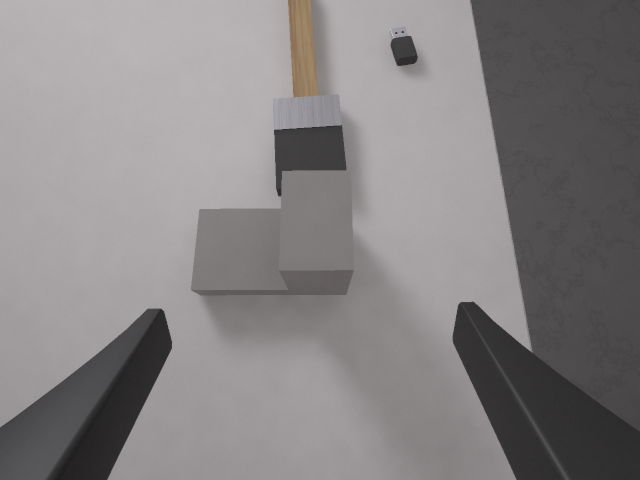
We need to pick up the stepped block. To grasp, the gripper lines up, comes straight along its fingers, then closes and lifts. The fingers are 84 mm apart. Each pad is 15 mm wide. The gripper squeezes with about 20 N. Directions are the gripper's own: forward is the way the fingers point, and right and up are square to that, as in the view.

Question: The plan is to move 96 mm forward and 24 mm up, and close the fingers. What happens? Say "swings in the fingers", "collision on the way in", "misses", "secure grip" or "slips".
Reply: misses
